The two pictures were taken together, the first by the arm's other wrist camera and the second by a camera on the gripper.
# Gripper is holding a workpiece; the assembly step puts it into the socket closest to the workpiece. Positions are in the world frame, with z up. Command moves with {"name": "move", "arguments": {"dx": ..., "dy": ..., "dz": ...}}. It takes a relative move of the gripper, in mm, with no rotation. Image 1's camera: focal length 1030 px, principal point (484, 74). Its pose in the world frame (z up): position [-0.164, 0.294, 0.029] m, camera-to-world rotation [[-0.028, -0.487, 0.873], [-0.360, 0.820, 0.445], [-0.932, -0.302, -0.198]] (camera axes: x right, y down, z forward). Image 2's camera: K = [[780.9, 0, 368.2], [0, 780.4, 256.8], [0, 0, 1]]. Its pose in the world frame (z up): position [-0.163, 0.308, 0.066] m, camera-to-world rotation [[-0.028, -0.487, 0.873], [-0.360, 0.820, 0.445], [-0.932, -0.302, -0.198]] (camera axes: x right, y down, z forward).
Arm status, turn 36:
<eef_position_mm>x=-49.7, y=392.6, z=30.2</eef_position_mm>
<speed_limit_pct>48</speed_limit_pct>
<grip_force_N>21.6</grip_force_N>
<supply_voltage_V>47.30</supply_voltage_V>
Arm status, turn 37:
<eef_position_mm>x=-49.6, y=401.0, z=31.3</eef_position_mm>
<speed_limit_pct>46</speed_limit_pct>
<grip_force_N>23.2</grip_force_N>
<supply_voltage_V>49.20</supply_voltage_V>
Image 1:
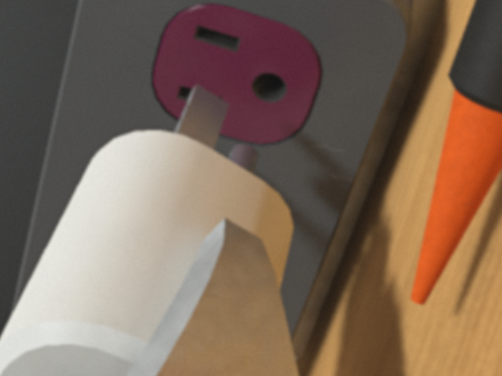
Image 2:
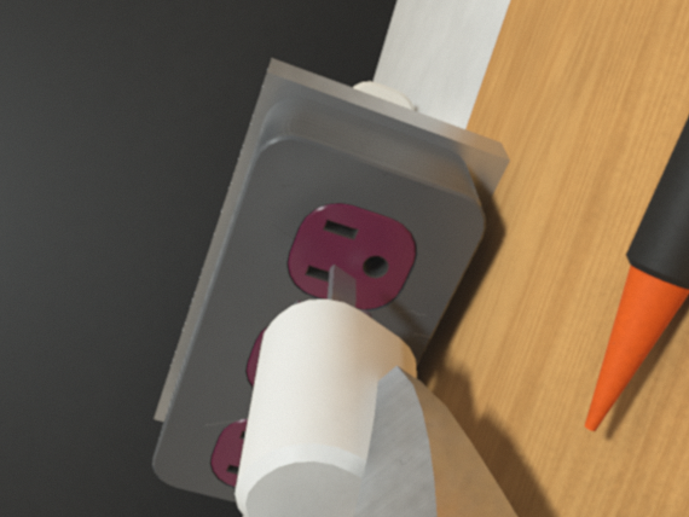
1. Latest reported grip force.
23.2 N
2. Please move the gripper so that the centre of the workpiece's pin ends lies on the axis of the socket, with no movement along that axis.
{"name": "move", "arguments": {"dx": 0.0, "dy": -6.2, "dz": -0.1}}
